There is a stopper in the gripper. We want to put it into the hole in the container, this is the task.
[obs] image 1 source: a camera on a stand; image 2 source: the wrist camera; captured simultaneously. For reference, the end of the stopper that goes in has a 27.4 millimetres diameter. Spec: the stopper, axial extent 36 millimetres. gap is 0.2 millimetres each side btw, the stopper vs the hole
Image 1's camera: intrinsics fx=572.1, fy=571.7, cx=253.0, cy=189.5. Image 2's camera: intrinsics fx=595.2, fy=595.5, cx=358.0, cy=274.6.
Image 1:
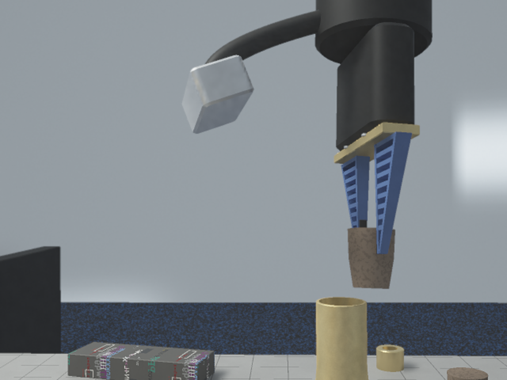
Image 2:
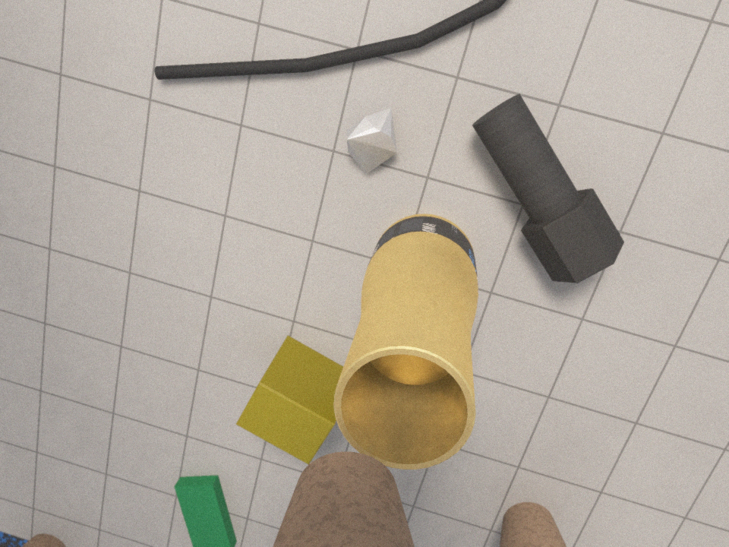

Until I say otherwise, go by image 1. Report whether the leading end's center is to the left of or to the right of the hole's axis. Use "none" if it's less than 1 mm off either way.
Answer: Right
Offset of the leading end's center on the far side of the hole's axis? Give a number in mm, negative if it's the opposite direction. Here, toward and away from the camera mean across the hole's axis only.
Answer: -4.8
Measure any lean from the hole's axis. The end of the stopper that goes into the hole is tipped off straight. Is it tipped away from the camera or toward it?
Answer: toward
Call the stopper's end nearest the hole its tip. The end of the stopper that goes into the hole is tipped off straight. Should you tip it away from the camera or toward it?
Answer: away
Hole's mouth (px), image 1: (341, 301)
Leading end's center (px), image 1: (370, 288)
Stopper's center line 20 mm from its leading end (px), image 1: (371, 255)
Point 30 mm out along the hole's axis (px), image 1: (340, 253)
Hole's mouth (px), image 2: (403, 411)
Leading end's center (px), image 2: (346, 491)
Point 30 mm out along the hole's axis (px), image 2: (390, 506)
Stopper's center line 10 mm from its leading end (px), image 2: (345, 528)
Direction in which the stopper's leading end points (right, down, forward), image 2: [0.01, -0.40, 0.92]
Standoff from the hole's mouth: 9.4 mm
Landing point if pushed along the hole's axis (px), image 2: (353, 463)
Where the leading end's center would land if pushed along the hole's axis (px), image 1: (371, 303)
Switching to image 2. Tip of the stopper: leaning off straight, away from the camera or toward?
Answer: Toward
